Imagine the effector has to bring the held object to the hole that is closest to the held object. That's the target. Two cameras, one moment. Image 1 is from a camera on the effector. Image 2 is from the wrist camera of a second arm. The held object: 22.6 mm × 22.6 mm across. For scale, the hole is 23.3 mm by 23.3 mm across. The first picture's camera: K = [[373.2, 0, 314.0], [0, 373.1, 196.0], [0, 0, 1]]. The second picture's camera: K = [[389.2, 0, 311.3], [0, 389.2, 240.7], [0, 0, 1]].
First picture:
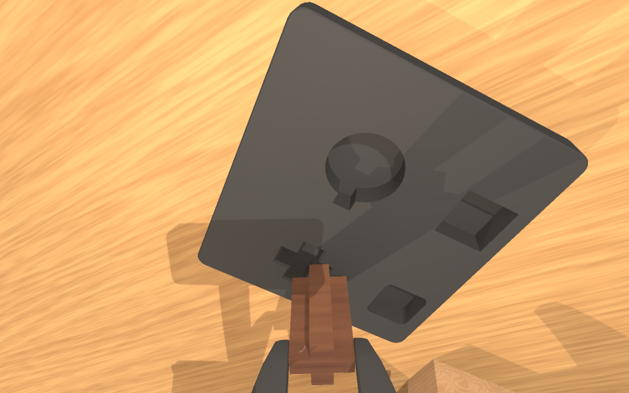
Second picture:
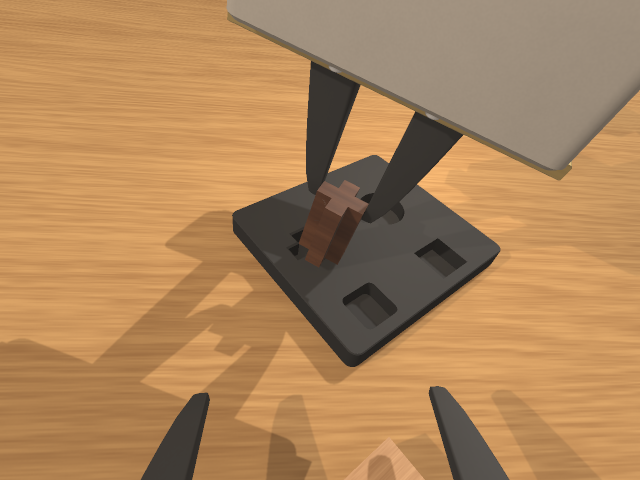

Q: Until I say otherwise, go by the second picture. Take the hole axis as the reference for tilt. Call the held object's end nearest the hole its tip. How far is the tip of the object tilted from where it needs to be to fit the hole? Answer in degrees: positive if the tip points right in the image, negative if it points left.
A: -8°

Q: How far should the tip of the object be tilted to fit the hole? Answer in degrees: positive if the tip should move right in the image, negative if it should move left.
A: +8°

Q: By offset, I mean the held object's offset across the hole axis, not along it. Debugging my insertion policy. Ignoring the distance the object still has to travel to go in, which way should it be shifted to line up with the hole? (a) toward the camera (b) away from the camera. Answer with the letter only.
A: b

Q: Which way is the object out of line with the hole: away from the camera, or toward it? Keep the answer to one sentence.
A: It is out of line toward the camera.

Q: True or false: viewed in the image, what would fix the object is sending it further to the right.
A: False

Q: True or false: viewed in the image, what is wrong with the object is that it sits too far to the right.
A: True

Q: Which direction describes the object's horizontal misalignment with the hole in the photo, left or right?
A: Right

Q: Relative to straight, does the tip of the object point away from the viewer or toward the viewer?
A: away

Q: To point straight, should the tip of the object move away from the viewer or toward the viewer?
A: toward

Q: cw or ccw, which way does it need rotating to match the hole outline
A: cw
